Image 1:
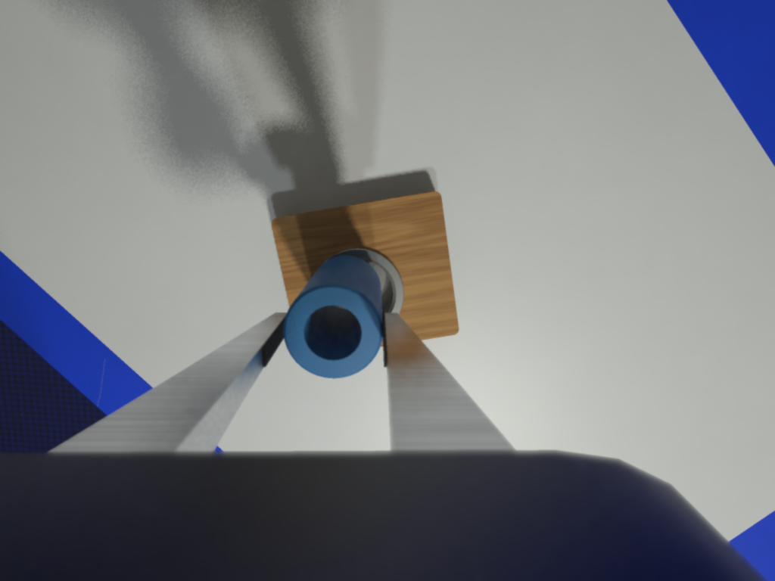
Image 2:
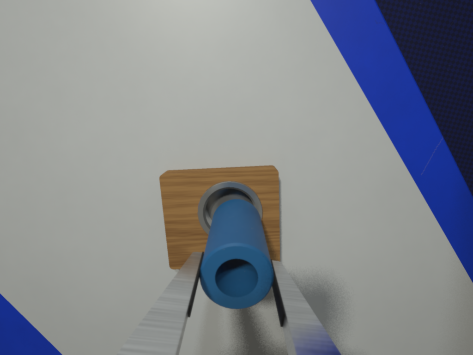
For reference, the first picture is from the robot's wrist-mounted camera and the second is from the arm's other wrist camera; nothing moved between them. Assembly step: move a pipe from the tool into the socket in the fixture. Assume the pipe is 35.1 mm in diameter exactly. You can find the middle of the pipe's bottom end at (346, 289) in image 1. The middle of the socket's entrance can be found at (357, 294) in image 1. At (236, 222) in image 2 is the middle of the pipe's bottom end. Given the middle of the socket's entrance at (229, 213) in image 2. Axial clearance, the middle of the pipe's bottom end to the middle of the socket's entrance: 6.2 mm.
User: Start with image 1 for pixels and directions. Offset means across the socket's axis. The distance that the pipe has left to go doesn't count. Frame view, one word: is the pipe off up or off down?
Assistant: up

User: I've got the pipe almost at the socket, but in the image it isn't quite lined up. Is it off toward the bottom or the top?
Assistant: top
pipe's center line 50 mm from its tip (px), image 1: (337, 318)
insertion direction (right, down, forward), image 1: [-0.02, -0.22, 0.97]
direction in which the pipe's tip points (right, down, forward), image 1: [-0.02, -0.22, 0.97]
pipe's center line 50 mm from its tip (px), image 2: (236, 257)
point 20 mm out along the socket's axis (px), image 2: (229, 223)
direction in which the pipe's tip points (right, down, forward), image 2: [0.00, -0.22, 0.98]
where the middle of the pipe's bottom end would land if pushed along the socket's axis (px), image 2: (236, 219)
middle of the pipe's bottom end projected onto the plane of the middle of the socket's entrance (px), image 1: (347, 287)

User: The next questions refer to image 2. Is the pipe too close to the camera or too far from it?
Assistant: Too far

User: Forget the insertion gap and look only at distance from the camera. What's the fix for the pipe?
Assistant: Move it toward the camera.
